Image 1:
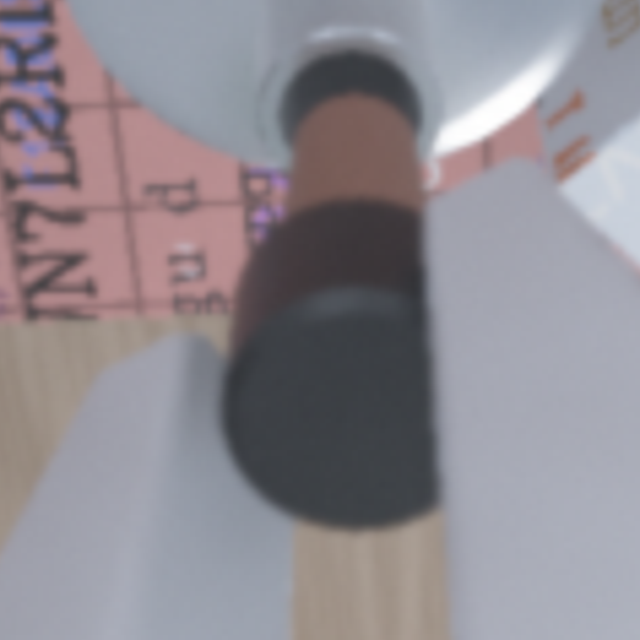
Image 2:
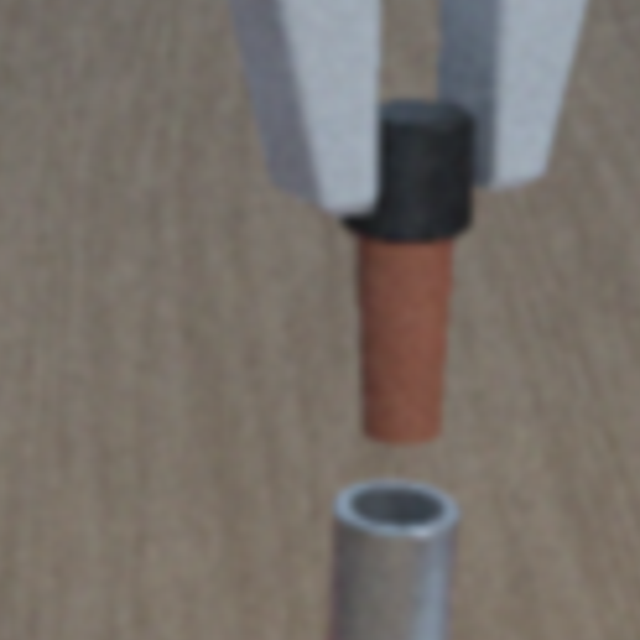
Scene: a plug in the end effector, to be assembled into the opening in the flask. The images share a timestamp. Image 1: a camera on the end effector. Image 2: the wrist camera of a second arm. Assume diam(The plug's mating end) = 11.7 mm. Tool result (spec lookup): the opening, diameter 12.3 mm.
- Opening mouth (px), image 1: (350, 115)
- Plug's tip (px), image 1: (355, 153)
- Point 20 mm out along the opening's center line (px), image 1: (358, 238)
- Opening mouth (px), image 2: (396, 505)
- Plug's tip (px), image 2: (400, 432)
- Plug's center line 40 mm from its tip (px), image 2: (408, 118)
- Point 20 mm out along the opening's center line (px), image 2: (404, 359)
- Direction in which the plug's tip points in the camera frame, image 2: [0.03, 0.96, 0.28]
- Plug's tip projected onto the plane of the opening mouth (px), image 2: (396, 501)
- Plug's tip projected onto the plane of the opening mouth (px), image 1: (351, 100)
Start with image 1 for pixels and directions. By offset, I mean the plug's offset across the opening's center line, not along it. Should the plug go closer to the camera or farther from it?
Farther
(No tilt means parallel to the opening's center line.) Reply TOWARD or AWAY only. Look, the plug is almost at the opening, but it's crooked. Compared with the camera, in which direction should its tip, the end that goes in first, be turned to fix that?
TOWARD
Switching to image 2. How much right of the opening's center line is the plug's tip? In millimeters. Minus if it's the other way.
0.0
